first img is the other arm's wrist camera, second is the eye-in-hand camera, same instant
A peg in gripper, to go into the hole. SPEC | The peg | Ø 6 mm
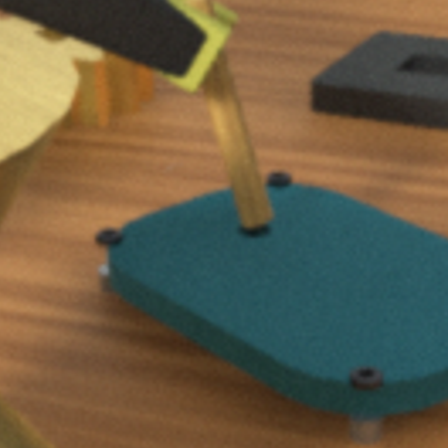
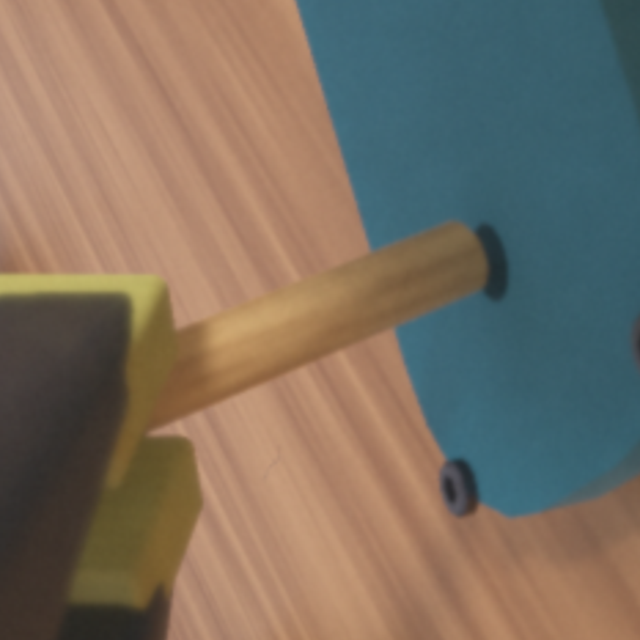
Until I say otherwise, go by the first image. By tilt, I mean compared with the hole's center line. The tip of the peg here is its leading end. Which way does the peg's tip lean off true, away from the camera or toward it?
Toward
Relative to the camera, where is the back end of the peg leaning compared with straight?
Away from the camera
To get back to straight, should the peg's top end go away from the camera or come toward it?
Toward
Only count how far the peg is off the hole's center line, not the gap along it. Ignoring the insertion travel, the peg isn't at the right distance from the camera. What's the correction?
Move it farther from the camera.
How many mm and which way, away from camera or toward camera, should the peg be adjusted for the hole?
0.7 mm away from the camera.
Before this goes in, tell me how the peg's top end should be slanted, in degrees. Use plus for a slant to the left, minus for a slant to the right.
-13°
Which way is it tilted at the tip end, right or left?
right
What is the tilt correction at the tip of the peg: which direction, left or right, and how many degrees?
Left, 13°
